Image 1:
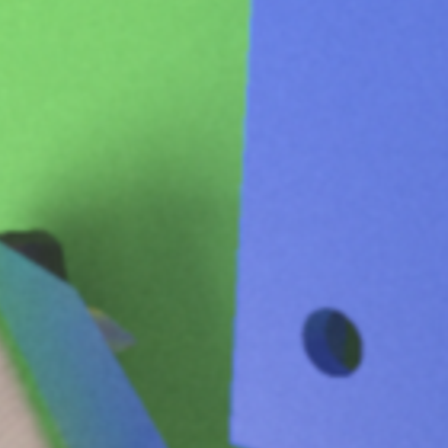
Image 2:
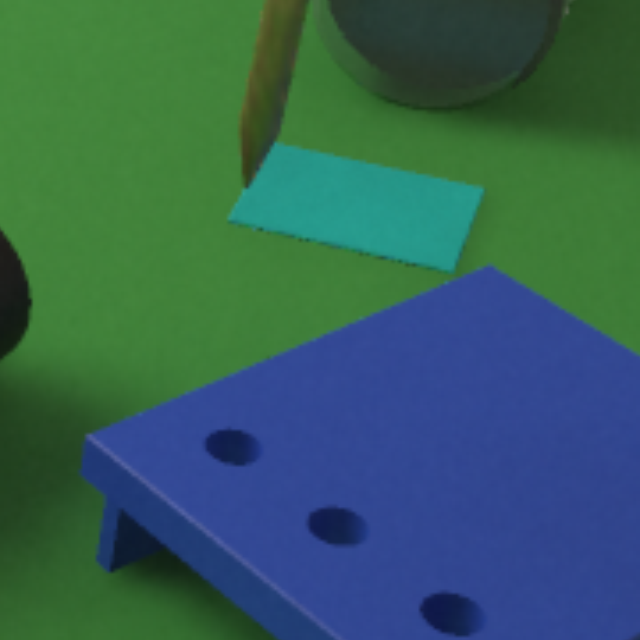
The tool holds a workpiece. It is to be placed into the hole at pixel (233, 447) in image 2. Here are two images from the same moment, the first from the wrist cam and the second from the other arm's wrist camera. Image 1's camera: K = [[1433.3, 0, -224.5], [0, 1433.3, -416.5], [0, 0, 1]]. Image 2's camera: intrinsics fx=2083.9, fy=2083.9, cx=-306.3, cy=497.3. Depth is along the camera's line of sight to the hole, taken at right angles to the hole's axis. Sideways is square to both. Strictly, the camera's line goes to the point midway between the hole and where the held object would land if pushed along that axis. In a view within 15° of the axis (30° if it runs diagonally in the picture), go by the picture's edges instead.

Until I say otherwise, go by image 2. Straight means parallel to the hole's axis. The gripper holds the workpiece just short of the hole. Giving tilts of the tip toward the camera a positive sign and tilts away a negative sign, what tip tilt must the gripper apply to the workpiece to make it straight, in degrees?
-7.5°

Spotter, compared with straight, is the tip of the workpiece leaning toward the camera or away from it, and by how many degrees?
Toward the camera, 7.5°

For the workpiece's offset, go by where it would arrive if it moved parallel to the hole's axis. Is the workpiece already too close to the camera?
No

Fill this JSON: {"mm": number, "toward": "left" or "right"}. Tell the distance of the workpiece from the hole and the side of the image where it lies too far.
{"mm": 5, "toward": "left"}

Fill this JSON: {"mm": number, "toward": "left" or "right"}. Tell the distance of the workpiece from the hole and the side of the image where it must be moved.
{"mm": 5, "toward": "right"}

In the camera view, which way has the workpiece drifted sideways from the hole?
To the left
